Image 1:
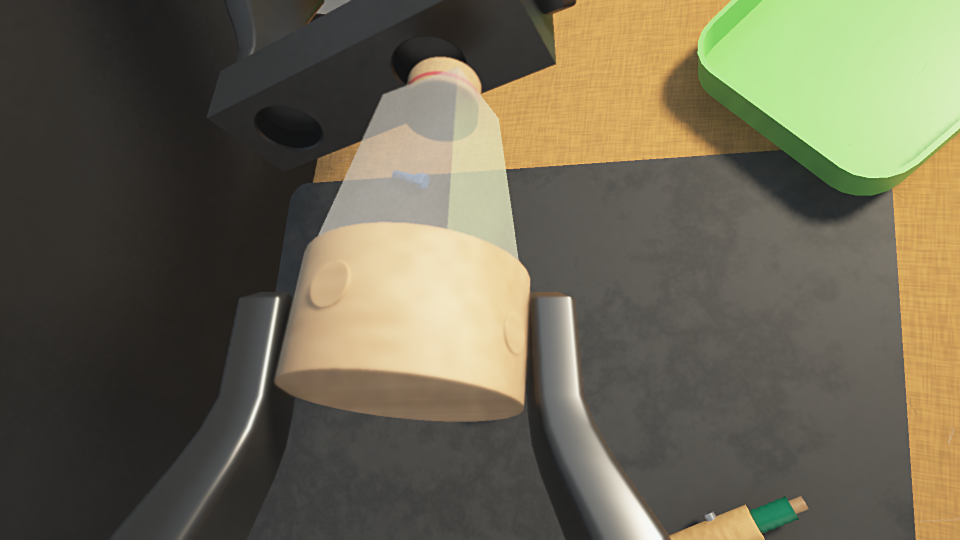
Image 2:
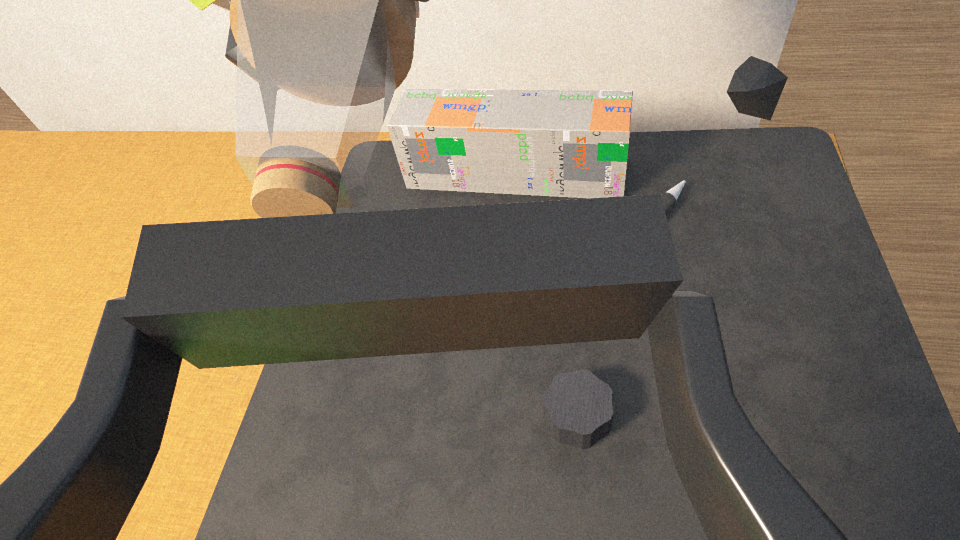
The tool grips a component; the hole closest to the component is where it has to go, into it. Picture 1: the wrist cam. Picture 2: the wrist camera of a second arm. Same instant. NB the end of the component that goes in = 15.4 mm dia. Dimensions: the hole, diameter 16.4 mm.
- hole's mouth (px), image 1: (429, 67)
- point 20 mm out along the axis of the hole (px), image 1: (424, 138)
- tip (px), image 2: (293, 210)
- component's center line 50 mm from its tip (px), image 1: (414, 305)

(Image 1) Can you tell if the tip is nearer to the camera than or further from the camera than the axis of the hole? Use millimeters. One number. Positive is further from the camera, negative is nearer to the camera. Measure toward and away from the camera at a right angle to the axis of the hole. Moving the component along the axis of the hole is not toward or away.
-4.5

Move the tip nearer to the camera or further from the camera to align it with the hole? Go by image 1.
further
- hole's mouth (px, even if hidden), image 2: (322, 253)
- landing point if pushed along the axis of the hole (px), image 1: (446, 53)
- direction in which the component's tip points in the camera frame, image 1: [0.08, -0.91, 0.41]
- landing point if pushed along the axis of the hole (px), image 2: (289, 251)

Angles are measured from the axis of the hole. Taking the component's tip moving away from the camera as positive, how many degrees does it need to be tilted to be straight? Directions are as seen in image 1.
2.7°

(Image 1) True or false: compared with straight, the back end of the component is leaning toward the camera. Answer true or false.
false
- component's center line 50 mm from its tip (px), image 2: (327, 26)
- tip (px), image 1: (445, 83)

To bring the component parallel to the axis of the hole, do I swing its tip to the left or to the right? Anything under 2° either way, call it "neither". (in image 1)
left

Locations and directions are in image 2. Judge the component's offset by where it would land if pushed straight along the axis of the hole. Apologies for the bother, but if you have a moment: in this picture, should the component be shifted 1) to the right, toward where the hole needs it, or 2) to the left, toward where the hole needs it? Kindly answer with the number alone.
1
